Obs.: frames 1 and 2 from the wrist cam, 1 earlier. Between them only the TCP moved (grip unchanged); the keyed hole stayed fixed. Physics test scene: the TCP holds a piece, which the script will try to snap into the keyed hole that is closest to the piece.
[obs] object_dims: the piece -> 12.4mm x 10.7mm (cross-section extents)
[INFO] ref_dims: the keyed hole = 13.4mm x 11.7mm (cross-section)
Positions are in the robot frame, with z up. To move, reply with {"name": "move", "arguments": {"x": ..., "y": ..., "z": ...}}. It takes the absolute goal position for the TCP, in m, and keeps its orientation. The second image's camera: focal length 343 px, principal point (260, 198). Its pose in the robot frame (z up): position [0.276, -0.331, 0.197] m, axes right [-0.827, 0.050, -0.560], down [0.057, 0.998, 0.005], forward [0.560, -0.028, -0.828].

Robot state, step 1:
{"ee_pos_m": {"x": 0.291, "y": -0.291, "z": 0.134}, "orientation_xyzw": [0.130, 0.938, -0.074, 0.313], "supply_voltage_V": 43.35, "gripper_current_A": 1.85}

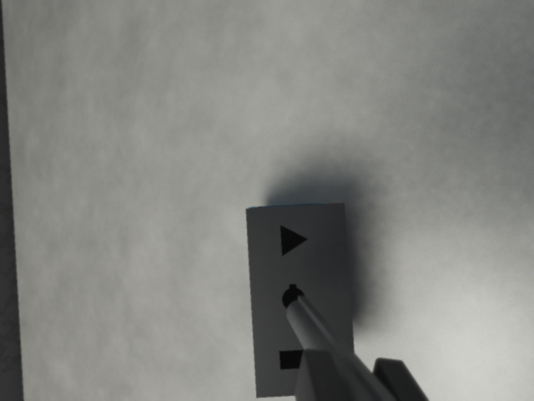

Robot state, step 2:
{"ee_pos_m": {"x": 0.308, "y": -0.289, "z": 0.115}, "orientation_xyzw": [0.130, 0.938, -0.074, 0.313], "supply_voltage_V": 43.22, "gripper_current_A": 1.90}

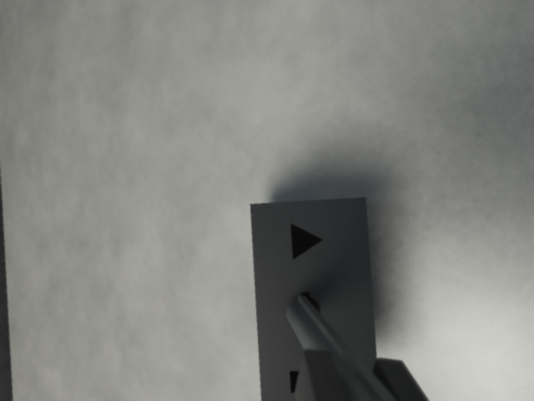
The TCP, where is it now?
{"x": 0.308, "y": -0.289, "z": 0.115}
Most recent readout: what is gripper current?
1.90 A
